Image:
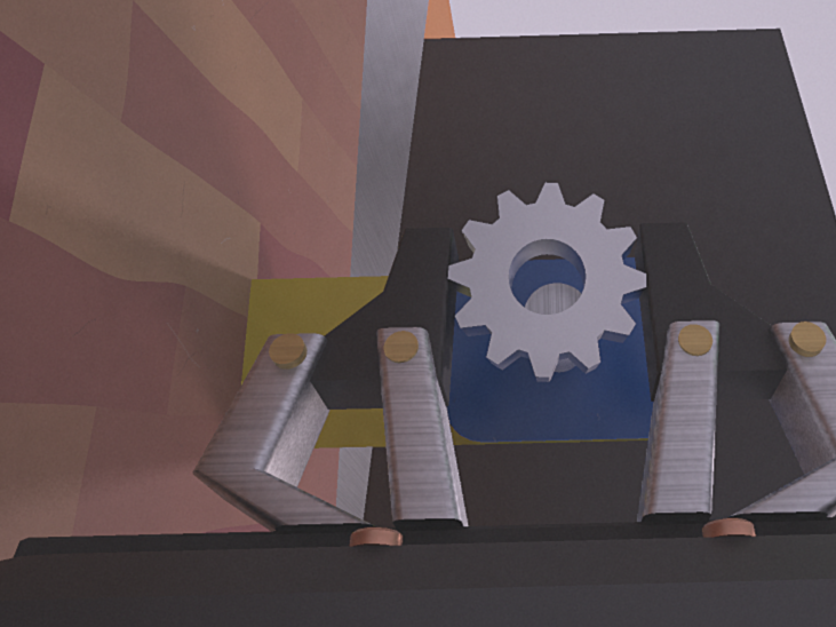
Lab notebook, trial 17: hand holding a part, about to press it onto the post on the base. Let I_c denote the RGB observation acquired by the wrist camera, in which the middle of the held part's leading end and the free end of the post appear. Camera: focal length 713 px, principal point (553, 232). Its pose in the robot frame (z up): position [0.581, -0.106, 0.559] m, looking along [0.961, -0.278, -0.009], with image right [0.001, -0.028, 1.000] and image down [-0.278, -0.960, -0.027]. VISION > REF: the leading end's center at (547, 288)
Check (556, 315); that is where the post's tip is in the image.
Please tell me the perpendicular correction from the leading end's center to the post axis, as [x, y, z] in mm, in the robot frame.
[-1.8, -2.8, 1.4]
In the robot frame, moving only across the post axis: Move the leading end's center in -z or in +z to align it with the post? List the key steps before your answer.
Move right ≈ 1.4 mm, along [-0.01, -0.02, 1.00]
Move down in the image ≈ 3.3 mm, along [-0.54, -0.84, -0.02]
z: 1.4 × 1.0 + 3.3 × -0.02 = 1.3 mm
=> +z
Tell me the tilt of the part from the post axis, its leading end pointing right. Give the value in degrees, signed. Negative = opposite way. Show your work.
Leading end at (547, 288)
10 mm back along its center line: (547, 275)
If it were straight, that would be at (545, 274)
The difference has a component of 1.3 px right
At about 6.86 px/mm, that's 1.3 / 6.86 = 0.2 mm
Its tail end leans asin(0.2 / 10) = 1° that way, so its leading end points left
=> -1
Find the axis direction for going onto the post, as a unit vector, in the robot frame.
[0.84, -0.54, 0.00]
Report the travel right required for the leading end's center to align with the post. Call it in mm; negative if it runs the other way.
1.4
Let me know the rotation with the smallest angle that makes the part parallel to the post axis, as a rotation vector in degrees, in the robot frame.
[-1, -1, 0]
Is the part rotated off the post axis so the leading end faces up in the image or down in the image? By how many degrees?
0°
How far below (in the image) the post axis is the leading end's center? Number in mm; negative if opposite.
-3.3
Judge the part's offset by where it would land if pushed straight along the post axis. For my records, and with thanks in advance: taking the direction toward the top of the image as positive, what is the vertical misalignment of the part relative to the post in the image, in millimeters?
+3.3 mm
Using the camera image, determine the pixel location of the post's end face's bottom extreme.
(557, 349)
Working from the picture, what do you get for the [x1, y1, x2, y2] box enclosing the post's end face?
[523, 283, 590, 349]
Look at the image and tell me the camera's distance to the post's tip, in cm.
11.9 cm
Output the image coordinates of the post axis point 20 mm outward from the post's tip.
(555, 291)
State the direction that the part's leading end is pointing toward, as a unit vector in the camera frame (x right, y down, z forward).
[0.00, 0.27, 0.96]
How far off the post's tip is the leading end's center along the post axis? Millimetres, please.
Can't tell exactly from nearly end-on: roughly 3 to 16 mm. A side view would help.
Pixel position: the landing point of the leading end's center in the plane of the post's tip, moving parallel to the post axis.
(548, 296)
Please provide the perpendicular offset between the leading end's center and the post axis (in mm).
3.6 mm
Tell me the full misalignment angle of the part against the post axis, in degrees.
1°
